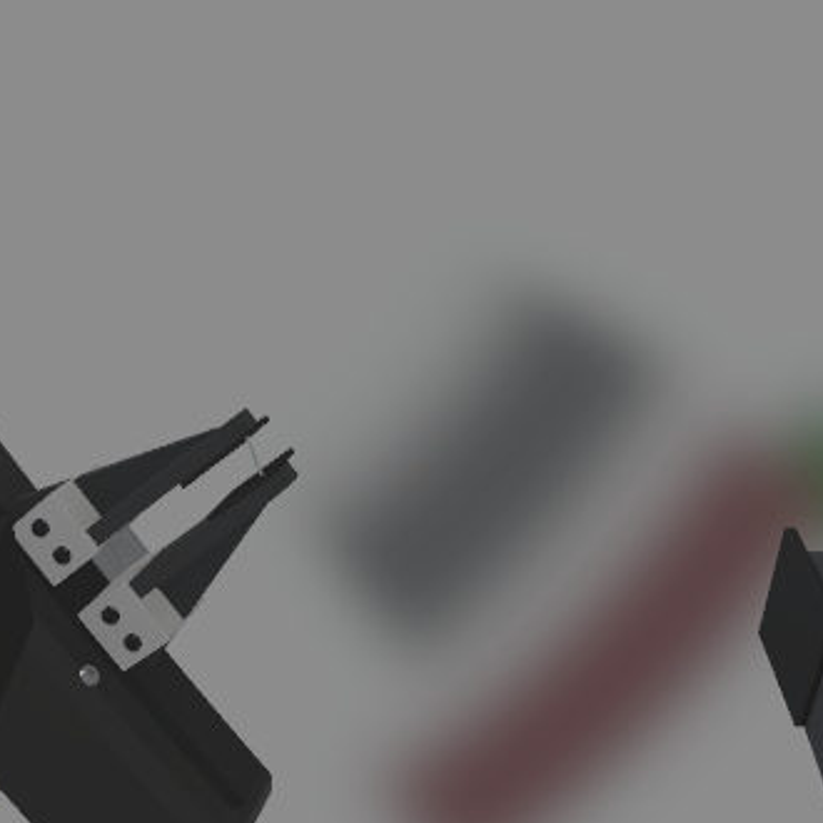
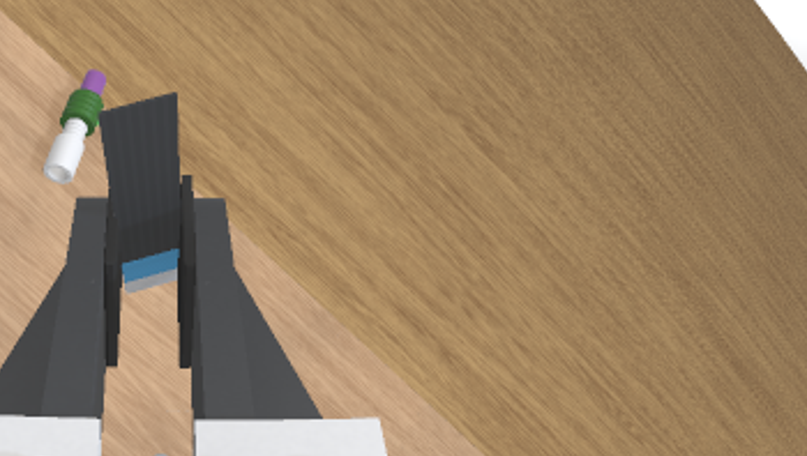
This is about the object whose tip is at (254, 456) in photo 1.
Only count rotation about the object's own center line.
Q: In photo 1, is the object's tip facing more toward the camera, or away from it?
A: Toward
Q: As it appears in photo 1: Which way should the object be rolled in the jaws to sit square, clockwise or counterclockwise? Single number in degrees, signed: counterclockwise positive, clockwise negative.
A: +17
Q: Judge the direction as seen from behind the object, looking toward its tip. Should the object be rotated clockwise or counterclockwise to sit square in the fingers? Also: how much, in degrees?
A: 17° clockwise
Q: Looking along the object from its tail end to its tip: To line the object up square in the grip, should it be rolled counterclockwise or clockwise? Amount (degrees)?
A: 17° clockwise
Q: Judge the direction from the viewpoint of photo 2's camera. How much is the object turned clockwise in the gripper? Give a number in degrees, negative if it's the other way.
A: -17
